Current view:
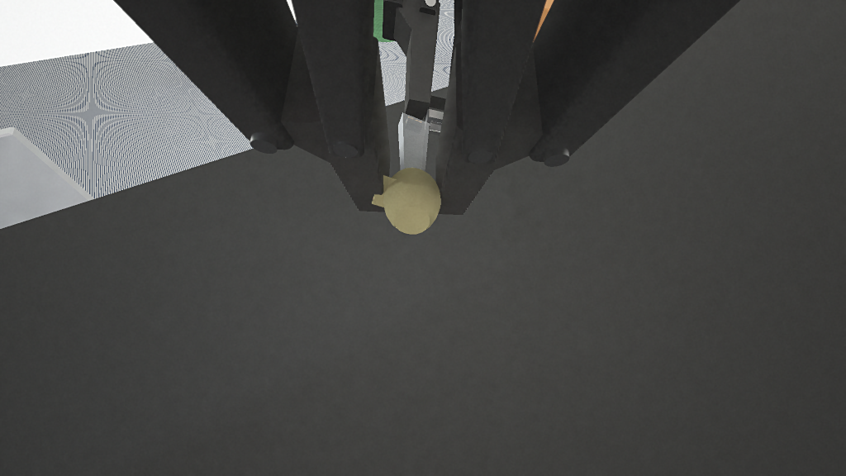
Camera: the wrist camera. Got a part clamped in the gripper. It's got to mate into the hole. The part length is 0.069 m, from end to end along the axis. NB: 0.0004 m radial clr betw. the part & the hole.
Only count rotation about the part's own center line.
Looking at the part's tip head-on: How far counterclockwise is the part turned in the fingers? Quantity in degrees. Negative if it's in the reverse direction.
+18.9
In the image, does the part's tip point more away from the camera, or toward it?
away
